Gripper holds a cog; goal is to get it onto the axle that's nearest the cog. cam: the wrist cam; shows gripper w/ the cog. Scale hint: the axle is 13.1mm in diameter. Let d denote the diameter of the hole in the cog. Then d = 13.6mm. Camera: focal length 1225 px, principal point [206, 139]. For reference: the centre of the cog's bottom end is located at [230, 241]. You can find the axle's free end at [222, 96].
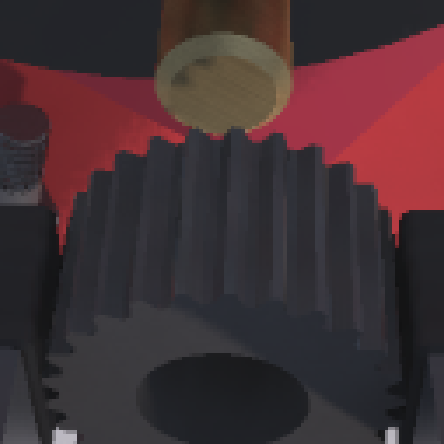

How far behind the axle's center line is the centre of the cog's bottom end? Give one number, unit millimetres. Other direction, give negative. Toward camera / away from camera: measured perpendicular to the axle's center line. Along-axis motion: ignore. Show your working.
Leading end at [230, 241], axle at [222, 96]
Gap along the axis ≈ 15.9 mm
Pushed straight on, it lands at [234, 114]
Its miss has a component of 18.1 px away from the viewer
Scale that way ≈ 7.6 px/mm
Offset = 18.1 / 7.6 = 2.4 mm
So: 2.4

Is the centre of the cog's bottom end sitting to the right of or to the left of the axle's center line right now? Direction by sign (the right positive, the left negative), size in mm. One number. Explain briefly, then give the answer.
Leading end at [230, 241], axle at [222, 96]
Gap along the axis ≈ 15.9 mm
Pushed straight on, it lands at [234, 114]
Its miss has a component of 11.9 px to the right
Scale that way ≈ 10.46 px/mm
Offset = 11.9 / 10.46 = 1.1 mm
So: 1.1
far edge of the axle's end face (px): [221, 134]
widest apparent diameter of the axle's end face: 107 px
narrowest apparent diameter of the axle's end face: 78 px
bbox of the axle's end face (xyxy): [169, 55, 276, 134]
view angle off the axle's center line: 43°
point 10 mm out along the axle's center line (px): [219, 172]
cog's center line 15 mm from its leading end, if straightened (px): [225, 387]
